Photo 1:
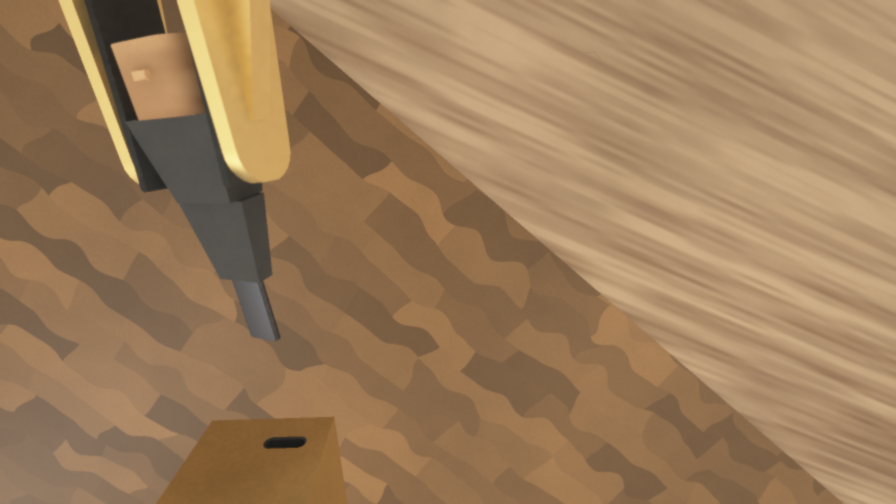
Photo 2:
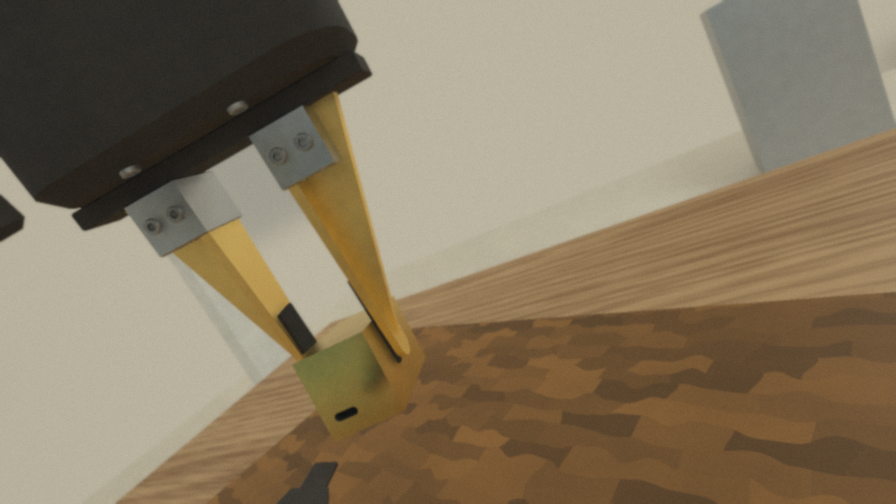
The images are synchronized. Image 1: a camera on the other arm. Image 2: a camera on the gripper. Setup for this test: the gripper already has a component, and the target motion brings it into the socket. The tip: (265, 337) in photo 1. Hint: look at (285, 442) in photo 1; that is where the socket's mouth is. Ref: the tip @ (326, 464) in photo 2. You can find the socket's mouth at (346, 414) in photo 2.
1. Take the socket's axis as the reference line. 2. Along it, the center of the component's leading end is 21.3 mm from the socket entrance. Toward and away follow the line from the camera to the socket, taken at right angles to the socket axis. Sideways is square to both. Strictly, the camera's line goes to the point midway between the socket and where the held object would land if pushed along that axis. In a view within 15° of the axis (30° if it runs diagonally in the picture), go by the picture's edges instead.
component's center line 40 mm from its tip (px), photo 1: (187, 96)
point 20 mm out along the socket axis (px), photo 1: (266, 351)
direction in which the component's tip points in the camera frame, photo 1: [0.11, 0.92, 0.39]
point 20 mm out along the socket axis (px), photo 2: (321, 453)
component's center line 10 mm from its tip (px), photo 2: (313, 488)
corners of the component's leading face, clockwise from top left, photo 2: (313, 462), (338, 461), (338, 466), (314, 467)
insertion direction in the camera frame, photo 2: [0.10, -0.15, 0.98]
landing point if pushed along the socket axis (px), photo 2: (352, 420)
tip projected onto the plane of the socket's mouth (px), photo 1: (285, 432)
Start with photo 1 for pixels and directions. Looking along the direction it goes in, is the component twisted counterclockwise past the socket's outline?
No.
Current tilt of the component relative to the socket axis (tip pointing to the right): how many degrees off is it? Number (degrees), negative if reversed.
5
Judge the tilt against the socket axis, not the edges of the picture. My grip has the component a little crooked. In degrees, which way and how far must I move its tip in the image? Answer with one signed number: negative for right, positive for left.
5°
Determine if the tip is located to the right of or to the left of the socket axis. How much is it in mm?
right, 0.4 mm
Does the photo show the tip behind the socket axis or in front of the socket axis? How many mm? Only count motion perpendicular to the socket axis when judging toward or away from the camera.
behind, 2.6 mm
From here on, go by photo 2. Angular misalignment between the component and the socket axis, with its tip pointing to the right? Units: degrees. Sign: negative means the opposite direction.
-1
